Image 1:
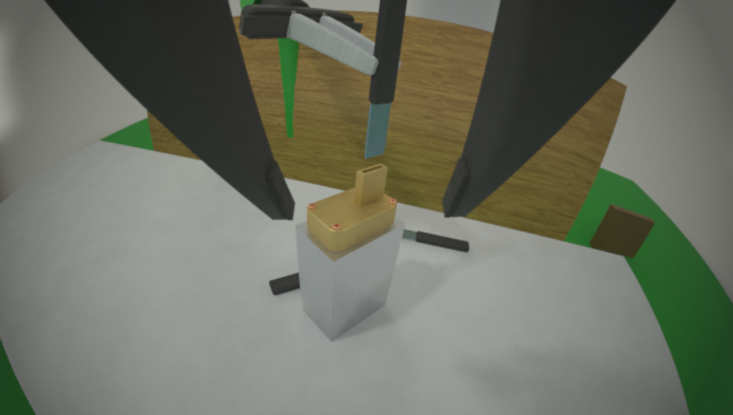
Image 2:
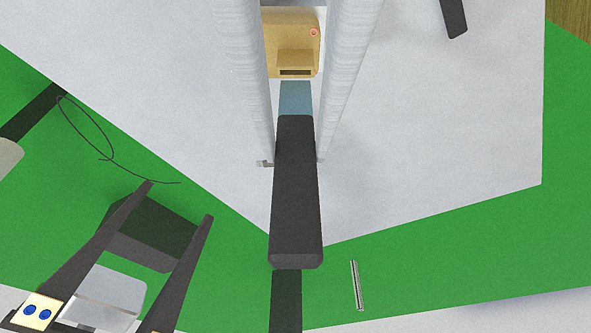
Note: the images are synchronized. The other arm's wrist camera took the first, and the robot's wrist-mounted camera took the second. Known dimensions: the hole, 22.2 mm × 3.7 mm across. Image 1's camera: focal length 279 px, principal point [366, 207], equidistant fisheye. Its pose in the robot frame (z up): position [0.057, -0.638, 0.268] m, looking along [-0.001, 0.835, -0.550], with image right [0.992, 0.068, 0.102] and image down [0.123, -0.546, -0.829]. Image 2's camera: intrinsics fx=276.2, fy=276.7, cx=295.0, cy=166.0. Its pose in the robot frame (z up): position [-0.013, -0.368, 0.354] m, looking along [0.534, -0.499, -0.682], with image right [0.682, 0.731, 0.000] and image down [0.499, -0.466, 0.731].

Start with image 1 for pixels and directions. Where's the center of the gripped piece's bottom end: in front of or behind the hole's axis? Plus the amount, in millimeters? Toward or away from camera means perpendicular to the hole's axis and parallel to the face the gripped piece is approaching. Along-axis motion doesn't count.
0.0 mm
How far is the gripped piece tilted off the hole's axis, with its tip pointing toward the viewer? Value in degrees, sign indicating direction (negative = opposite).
0.0
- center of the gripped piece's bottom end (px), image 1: [374, 156]
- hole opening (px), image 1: [372, 168]
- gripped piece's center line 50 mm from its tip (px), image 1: [382, 93]
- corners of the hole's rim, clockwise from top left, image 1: [361, 171], [380, 165], [383, 166], [364, 173]
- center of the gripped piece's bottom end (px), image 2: [295, 80]
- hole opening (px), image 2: [295, 72]
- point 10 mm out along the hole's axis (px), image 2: [295, 79]
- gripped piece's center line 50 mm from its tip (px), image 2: [295, 127]
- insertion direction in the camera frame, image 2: [0.00, -0.73, 0.68]
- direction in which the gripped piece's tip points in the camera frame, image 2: [0.00, -0.73, 0.68]
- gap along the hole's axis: 11.4 mm
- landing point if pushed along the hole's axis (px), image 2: [295, 72]
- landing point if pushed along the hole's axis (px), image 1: [372, 168]
